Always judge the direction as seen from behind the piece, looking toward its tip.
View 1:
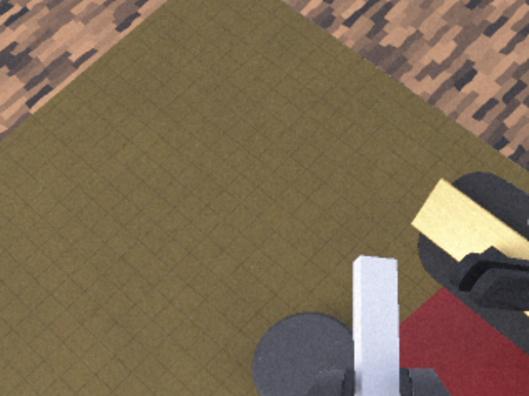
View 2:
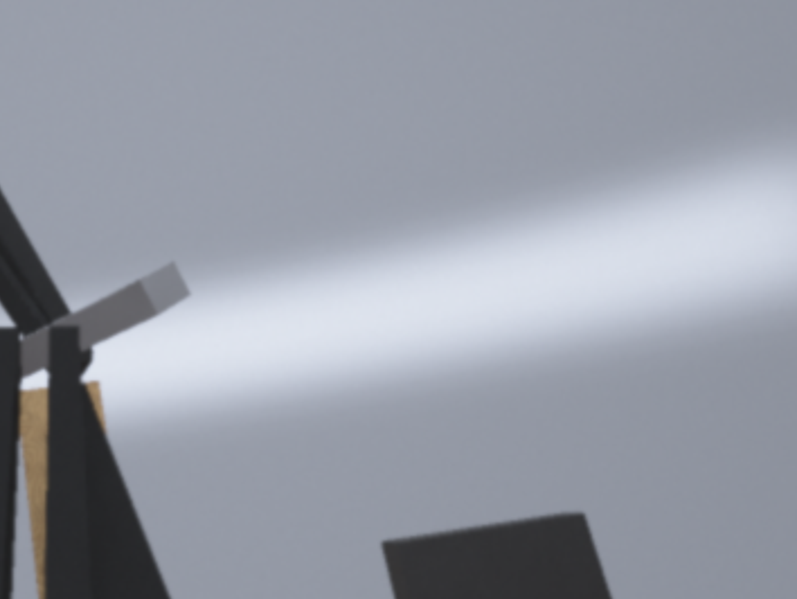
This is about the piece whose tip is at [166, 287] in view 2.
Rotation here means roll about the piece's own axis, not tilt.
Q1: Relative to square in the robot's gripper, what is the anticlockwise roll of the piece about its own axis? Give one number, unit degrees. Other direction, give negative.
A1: -21.0
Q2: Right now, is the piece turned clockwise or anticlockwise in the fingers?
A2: clockwise
